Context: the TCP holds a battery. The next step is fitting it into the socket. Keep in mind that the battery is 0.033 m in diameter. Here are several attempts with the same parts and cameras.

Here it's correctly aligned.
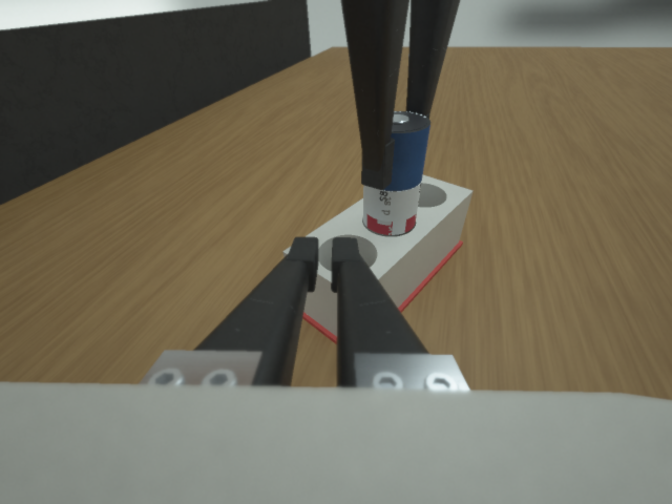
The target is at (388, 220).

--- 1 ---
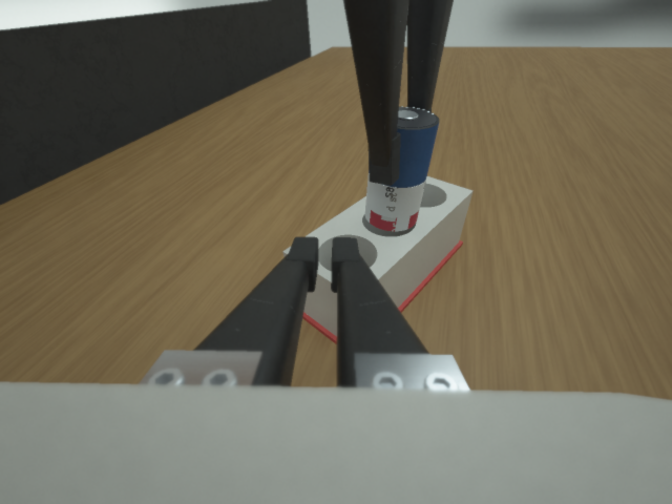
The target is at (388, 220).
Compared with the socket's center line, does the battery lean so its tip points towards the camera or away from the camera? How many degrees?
Away, 1°
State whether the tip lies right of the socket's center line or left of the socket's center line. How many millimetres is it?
Right, 1 mm
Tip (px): (390, 215)
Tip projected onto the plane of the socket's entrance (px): (390, 218)

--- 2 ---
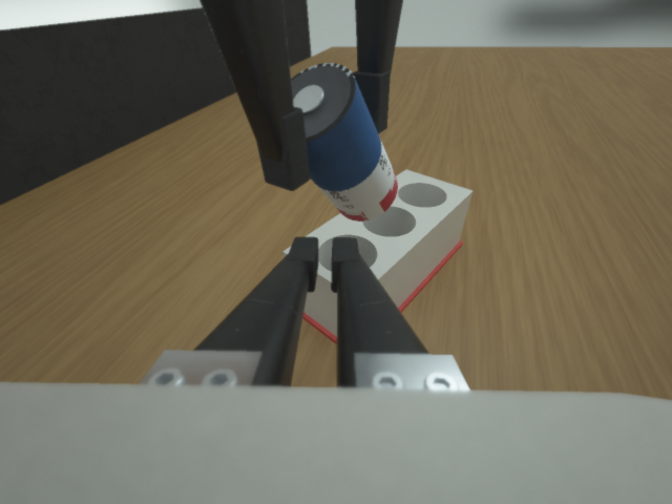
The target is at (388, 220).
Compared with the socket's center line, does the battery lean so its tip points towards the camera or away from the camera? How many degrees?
Away, 30°
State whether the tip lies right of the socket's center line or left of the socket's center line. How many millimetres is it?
Left, 14 mm
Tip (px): (365, 191)
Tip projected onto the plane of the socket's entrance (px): (364, 245)

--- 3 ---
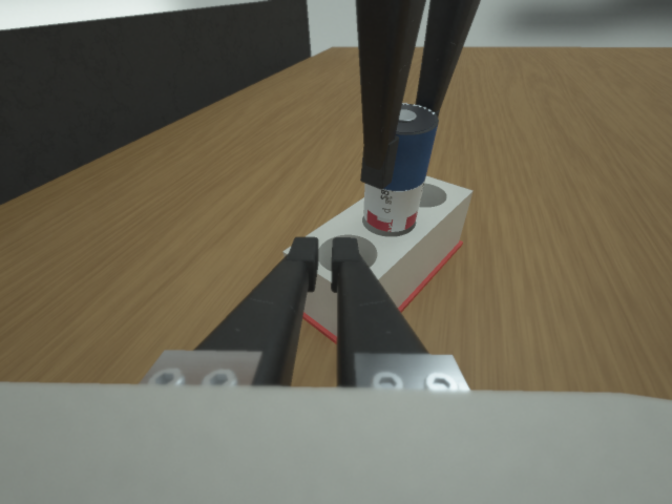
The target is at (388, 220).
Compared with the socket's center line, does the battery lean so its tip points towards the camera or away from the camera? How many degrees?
Away, 7°
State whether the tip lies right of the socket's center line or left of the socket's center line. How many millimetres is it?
0 mm
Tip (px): (389, 213)
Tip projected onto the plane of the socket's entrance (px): (389, 220)

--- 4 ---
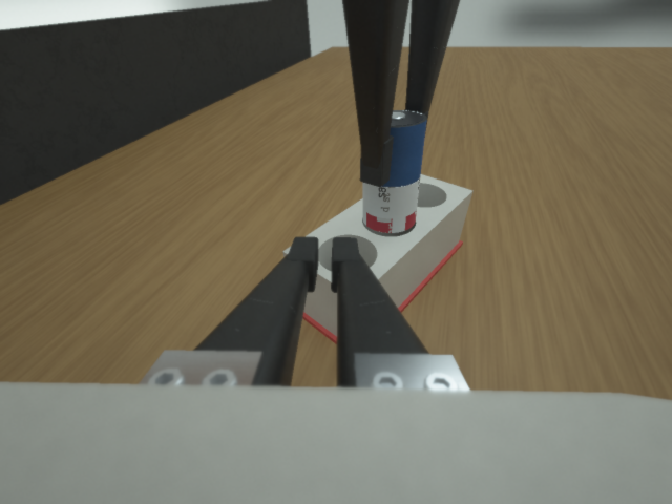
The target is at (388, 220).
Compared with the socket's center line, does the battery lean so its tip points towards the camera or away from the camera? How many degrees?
Towards, 3°
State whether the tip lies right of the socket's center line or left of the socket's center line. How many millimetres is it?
0 mm
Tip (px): (388, 219)
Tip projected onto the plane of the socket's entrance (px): (388, 220)

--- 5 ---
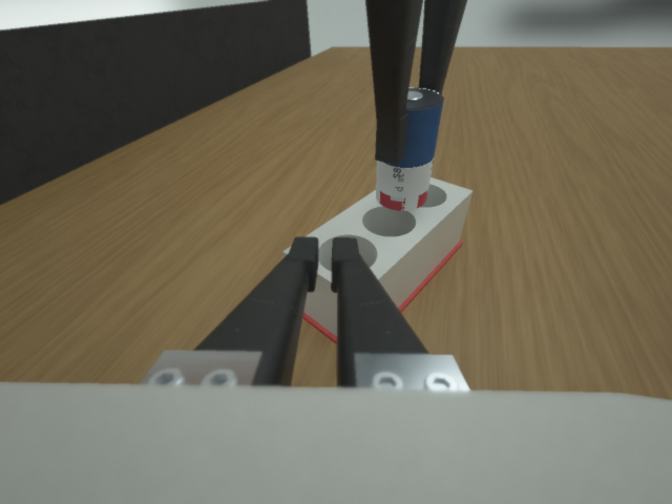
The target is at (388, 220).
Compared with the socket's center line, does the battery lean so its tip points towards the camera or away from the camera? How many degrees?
Away, 4°
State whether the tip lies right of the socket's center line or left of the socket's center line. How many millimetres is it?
Right, 6 mm
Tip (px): (401, 196)
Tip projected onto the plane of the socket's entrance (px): (399, 207)

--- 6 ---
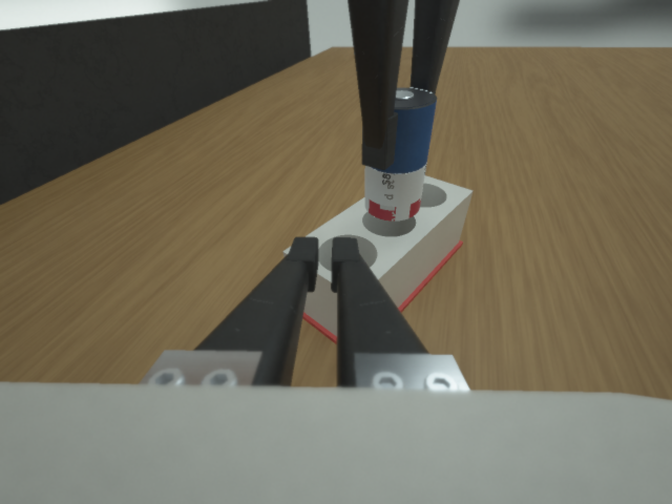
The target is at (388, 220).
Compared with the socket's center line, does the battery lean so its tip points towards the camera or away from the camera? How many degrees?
Away, 2°
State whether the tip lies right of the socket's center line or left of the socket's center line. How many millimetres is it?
Right, 1 mm
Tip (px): (392, 205)
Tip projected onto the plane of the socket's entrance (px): (390, 222)

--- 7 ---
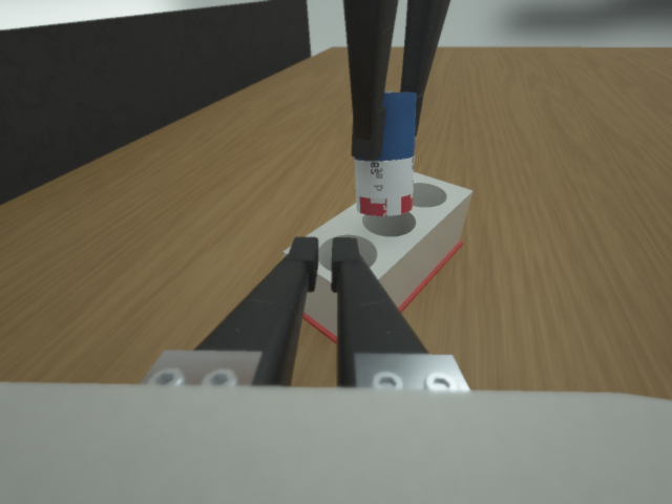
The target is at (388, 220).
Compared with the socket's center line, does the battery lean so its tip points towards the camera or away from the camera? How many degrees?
Towards, 17°
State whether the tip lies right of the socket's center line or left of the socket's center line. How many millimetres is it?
Left, 4 mm
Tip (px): (384, 208)
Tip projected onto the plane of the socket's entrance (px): (382, 225)
